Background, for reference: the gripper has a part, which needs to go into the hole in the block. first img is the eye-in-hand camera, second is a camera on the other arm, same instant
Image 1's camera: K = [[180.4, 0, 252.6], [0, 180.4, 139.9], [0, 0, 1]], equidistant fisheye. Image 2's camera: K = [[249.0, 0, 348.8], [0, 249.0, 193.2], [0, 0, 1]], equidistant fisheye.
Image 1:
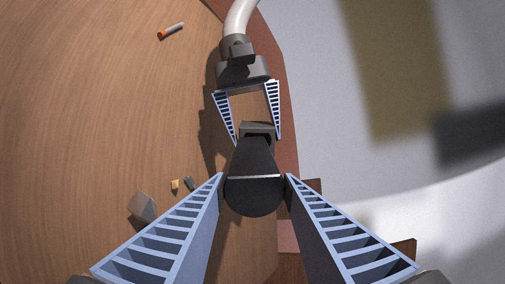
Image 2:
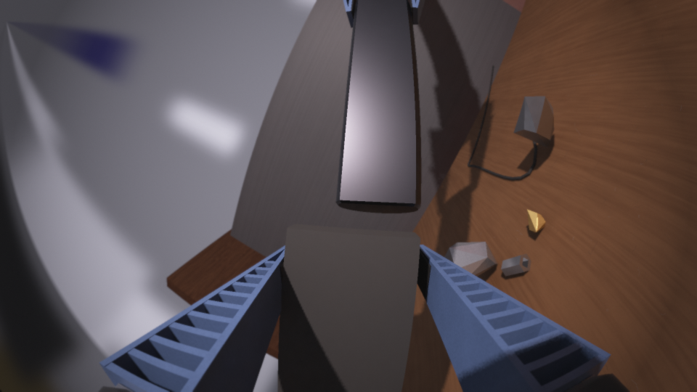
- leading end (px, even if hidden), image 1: [251, 144]
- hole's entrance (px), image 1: [257, 141]
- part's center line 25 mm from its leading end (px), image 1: [252, 148]
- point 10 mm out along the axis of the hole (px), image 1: [257, 142]
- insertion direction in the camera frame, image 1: [-0.01, -0.20, 0.98]
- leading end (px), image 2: [378, 208]
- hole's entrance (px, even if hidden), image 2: [359, 231]
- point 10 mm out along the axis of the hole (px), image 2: [360, 210]
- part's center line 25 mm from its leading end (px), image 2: [380, 159]
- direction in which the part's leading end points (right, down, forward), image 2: [-0.07, 0.98, -0.19]
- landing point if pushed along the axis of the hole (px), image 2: [376, 232]
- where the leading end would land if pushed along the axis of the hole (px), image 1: [251, 142]

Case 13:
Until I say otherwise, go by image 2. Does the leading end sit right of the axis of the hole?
yes

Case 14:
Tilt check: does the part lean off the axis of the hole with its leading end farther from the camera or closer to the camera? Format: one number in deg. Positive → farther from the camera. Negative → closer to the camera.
1

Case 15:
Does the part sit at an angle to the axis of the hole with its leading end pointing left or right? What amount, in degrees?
1° right

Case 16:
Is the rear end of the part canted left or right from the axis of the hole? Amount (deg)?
1° left

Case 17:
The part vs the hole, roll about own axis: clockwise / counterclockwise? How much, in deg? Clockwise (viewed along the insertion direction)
4° counterclockwise

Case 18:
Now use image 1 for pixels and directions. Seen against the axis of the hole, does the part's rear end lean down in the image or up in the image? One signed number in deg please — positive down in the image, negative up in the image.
-1
